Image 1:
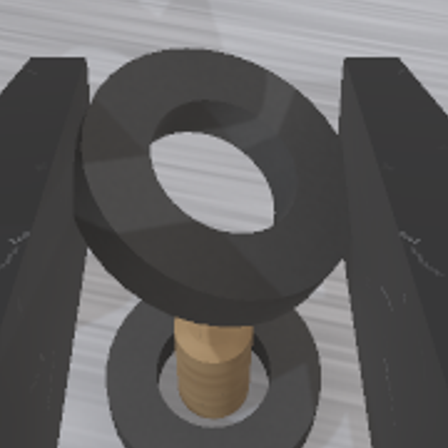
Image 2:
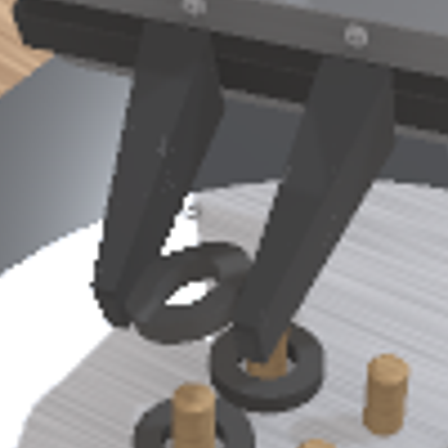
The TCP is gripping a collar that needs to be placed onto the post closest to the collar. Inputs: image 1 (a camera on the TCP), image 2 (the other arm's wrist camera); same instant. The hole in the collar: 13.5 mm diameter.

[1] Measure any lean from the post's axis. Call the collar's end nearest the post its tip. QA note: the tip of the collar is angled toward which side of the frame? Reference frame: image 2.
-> Right
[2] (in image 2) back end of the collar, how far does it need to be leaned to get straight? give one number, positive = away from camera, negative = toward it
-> -7°
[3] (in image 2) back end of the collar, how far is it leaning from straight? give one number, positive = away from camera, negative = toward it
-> +7°
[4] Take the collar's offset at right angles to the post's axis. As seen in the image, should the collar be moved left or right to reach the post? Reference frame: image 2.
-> Left
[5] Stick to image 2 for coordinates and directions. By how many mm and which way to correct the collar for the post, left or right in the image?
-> 1 mm left
